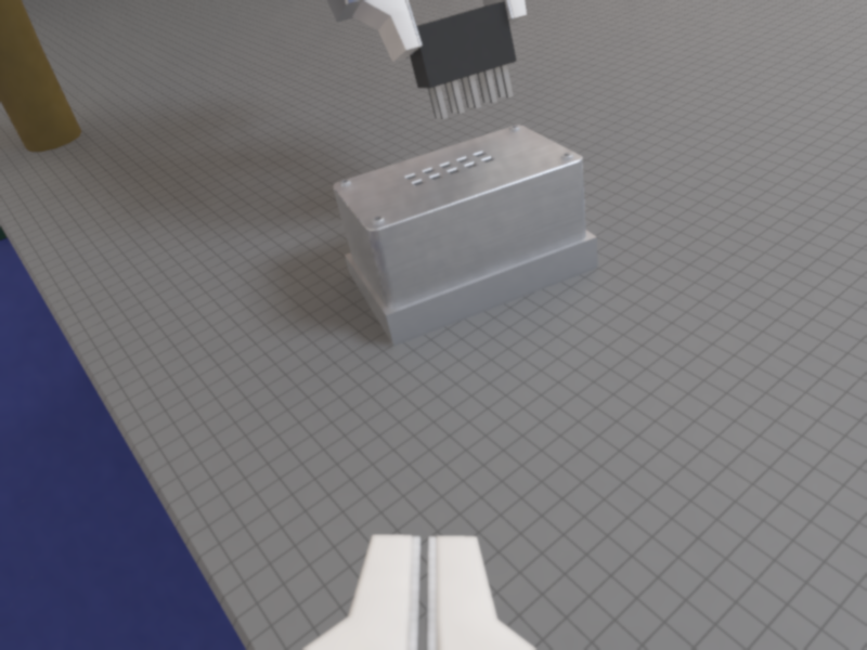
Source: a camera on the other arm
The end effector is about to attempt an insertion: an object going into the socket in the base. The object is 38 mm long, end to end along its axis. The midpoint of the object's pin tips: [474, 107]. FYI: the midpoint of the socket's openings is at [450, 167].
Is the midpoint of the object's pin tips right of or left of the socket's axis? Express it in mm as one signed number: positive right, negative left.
14.1

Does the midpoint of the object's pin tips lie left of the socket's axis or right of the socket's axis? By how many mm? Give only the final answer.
Right, 14.1 mm

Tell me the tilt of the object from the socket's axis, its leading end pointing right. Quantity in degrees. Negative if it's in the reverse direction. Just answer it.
5

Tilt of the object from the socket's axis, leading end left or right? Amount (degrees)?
Right, 5 degrees

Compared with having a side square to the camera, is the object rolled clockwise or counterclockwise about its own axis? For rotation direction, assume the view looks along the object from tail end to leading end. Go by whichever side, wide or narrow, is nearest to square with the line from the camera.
Counterclockwise

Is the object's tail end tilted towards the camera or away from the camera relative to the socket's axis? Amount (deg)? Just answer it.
Away, 10 degrees

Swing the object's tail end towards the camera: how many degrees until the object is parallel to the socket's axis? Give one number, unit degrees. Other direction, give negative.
10

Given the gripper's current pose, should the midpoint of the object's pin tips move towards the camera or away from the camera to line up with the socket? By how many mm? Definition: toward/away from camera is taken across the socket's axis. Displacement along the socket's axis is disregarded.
Towards, 32.3 mm

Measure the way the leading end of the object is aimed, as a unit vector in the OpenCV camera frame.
[0.25, 0.88, 0.40]

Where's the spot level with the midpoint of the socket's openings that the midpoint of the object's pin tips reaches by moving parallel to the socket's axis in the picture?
[477, 135]

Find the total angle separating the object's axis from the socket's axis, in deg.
11 degrees
